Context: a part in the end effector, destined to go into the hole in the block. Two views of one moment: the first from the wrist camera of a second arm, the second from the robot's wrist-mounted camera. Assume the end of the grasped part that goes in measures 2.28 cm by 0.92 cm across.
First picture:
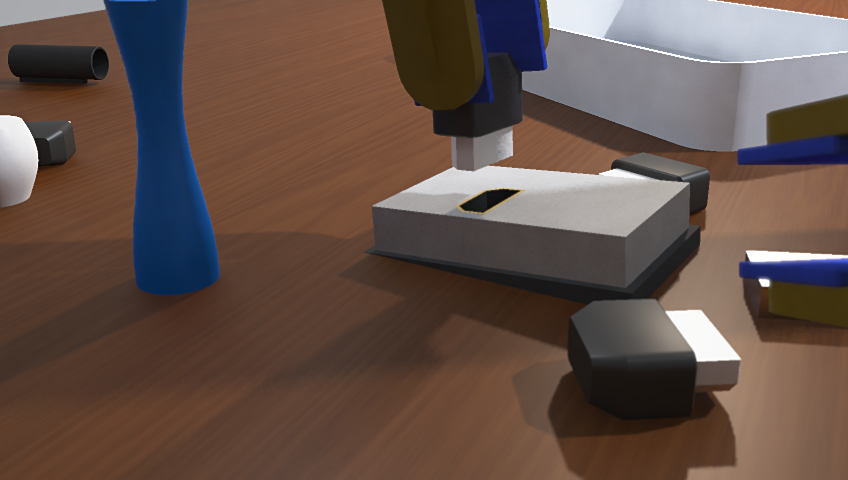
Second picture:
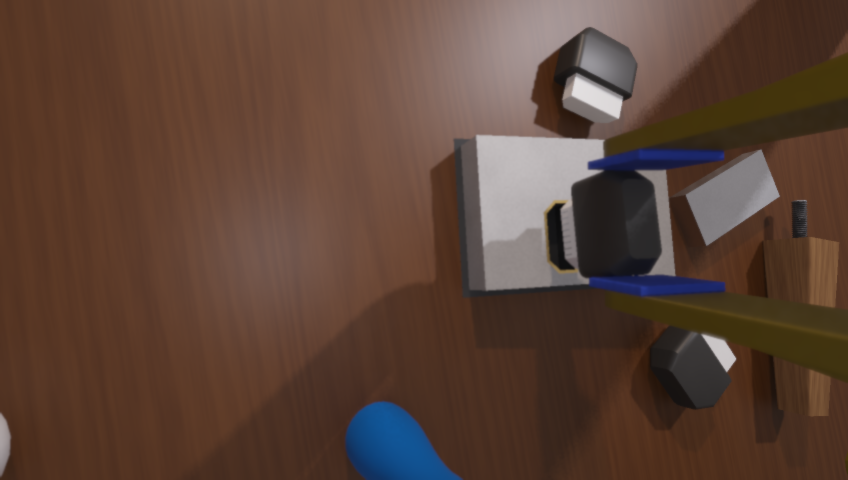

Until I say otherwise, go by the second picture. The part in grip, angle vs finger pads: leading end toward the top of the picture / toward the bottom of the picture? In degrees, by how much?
8° down

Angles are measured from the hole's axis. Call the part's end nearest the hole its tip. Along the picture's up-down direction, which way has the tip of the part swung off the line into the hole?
Downward

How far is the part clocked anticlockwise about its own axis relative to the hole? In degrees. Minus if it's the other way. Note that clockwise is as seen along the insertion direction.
0

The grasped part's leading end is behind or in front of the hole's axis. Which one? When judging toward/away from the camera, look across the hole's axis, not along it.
In front

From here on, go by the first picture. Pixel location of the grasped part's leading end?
[480, 162]

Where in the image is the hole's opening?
[487, 199]

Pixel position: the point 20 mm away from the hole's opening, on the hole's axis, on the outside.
[484, 131]

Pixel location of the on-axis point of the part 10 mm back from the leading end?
[479, 127]

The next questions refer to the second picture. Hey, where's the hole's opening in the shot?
[560, 236]

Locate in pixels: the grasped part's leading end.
[574, 233]

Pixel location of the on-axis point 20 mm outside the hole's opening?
[597, 230]

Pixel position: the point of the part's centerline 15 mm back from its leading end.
[605, 226]

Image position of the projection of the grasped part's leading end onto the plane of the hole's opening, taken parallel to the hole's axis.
[555, 236]

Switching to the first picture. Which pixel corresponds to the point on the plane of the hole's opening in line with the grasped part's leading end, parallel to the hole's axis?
[482, 199]
